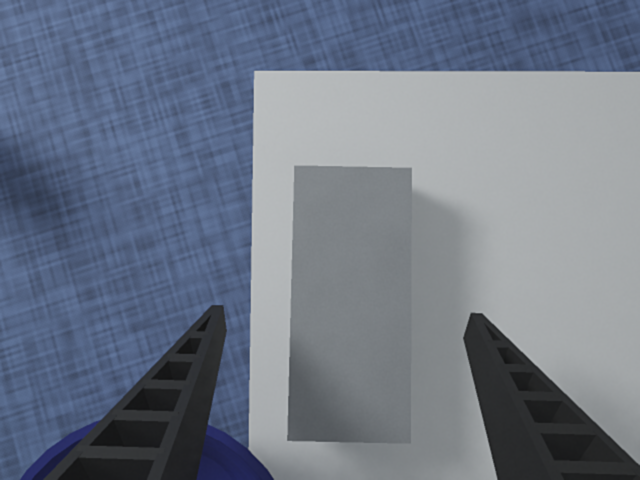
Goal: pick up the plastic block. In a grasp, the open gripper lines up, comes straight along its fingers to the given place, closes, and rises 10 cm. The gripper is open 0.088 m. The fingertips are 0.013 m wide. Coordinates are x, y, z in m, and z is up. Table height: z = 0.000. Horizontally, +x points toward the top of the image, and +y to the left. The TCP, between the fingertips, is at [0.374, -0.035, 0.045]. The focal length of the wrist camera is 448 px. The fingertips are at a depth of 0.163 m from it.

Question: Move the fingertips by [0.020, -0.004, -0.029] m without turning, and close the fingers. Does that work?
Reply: Yes.
